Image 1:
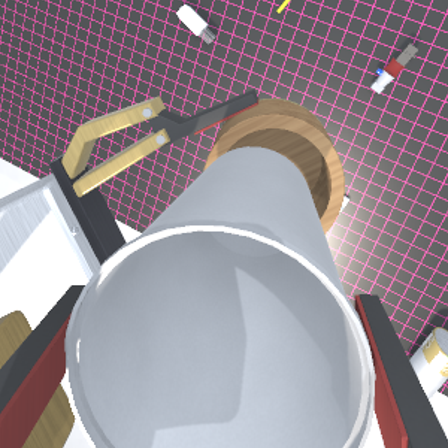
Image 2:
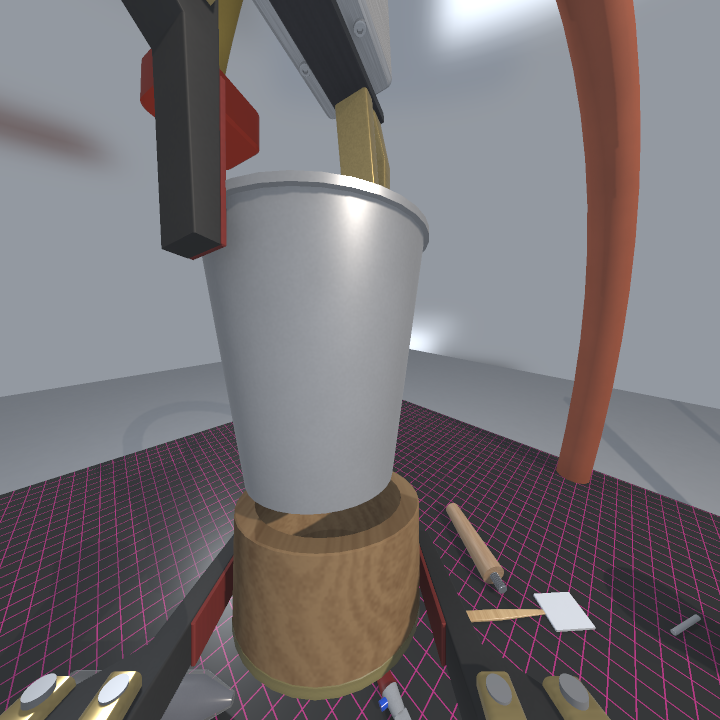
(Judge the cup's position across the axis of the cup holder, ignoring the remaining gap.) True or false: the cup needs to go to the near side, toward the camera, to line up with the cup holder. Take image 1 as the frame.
True
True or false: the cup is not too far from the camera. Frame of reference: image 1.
False
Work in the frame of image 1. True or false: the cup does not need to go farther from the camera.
True
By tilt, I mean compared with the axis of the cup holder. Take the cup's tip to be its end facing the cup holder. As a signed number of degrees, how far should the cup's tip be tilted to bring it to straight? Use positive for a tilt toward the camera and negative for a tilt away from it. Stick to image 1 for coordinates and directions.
-2°
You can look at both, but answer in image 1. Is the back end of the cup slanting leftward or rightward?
It slants leftward.
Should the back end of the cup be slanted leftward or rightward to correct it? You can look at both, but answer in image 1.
It should be slanted rightward.
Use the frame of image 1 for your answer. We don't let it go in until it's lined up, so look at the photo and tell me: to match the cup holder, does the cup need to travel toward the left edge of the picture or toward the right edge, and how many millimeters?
Toward the right edge, 8.4 mm
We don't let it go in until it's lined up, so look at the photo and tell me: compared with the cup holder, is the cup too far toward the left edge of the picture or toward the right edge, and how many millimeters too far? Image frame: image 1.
Toward the left edge, 8.4 mm
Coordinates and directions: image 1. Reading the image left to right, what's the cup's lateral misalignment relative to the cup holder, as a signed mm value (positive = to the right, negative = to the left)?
-8.4 mm
